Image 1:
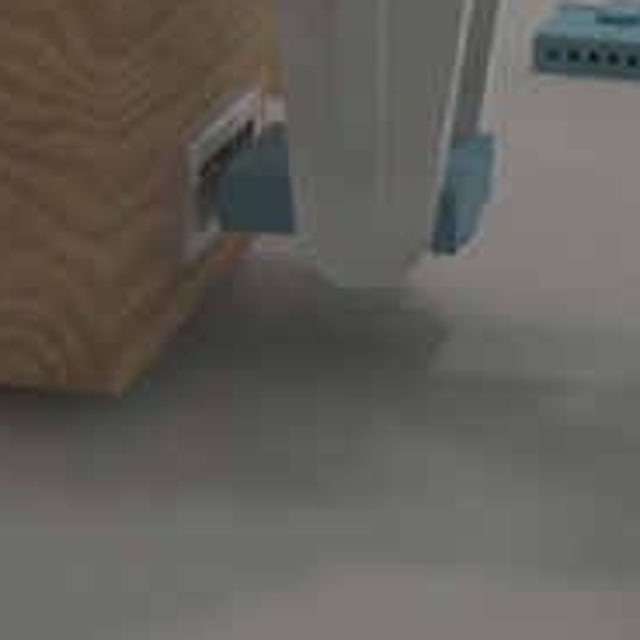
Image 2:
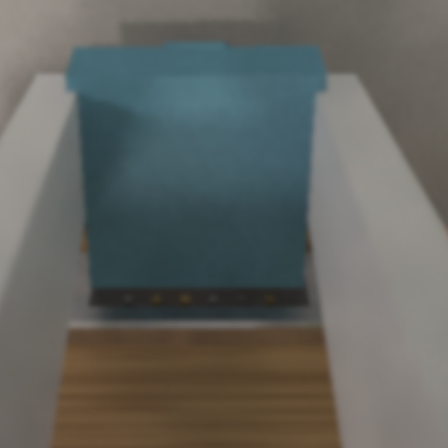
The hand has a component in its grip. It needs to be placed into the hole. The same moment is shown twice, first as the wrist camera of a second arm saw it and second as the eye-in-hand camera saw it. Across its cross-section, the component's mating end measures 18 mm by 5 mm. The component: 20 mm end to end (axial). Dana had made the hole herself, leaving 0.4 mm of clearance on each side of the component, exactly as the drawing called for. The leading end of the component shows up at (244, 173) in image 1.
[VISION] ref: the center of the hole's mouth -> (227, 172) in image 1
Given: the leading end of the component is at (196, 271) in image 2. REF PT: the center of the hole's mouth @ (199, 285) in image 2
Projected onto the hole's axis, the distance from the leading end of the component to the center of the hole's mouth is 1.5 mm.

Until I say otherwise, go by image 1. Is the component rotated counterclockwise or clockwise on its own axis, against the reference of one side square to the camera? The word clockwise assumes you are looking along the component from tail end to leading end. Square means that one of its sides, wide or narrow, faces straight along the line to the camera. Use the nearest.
Counterclockwise

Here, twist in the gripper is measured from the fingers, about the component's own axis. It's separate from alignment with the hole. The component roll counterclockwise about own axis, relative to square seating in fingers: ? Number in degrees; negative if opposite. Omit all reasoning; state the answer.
0

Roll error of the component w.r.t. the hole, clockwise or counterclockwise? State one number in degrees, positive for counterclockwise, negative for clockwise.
0
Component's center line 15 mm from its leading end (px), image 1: (415, 187)
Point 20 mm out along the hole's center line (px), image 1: (456, 191)
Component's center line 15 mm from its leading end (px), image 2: (196, 119)
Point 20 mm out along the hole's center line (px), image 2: (199, 78)
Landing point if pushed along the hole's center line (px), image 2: (196, 285)
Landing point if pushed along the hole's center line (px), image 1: (227, 171)

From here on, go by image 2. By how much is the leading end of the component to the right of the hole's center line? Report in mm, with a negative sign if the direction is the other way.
-0.2
